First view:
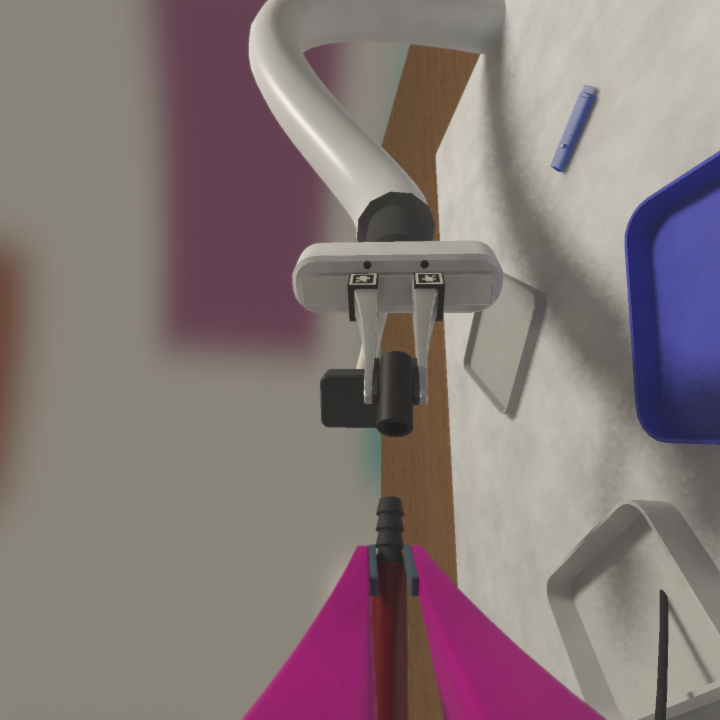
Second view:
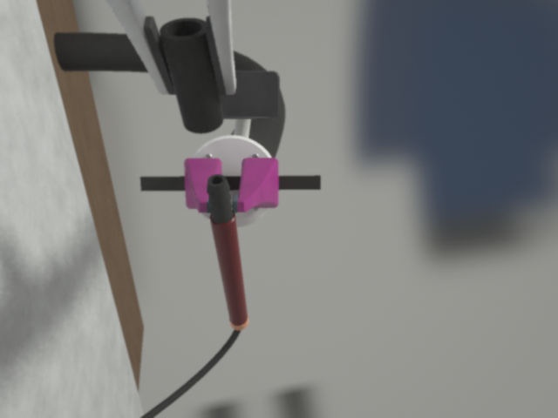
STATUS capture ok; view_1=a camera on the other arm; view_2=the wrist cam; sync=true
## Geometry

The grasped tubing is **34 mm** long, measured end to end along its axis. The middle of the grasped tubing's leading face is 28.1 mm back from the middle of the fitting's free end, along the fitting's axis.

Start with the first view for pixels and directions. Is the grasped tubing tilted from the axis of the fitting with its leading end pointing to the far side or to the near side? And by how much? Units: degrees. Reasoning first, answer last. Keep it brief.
Leading end at (394, 428)
30 mm back along its center line: (396, 368)
If it were straight, that would be at (395, 366)
The difference has a component of 2.3 px to the far side
At about 1.29 px/mm, that's 2.3 / 1.29 = 1.8 mm
Its tail end leans asin(1.8 / 30) = 3° that way, so its leading end points to the near side
=> Near side, 3°
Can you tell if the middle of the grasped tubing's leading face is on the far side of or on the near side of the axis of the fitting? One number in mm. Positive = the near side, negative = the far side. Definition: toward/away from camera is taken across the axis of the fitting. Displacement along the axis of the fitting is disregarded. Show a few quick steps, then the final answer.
The first view: leading end at (394, 428), fitting at (390, 499)
The second view: leading end at (203, 121), fitting at (216, 180)
Let g be the gap along the axis, d the offset away from the first view's camera, and s the offset to the right in the first view
s ≈ 1.6 mm
In the first view it looks 27.1 mm out along the axis: 0.95 g - 0.3 d = 27.1
In the second view it looks 21.9 mm out along the axis: 0.75 g - 0.65 d + 0.14 s = 21.9
Solving: g = 28.3 mm, d = -0.7 mm
=> 0.7
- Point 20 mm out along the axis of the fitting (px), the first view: (390, 448)
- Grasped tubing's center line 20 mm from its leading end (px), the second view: (193, 71)
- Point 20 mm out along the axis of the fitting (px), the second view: (210, 141)
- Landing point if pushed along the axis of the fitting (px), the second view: (213, 178)
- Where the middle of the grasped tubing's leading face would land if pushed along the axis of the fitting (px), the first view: (394, 499)
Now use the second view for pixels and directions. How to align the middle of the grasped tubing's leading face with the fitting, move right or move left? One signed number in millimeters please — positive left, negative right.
-1.4
